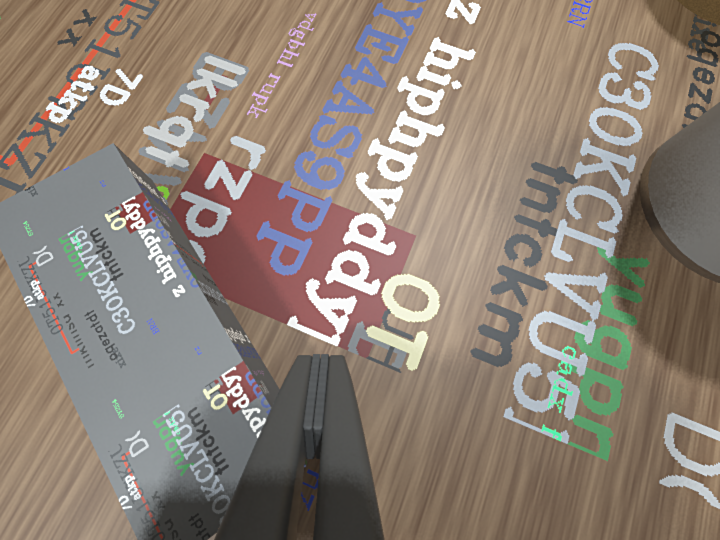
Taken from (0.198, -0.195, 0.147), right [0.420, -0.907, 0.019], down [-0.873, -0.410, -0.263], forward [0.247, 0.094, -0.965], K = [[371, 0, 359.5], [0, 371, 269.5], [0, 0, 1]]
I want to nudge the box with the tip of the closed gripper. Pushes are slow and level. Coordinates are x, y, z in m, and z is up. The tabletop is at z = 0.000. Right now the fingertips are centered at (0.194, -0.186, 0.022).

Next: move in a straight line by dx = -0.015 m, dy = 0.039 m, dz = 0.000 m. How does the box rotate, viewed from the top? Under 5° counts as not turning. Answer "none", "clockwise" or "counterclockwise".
clockwise
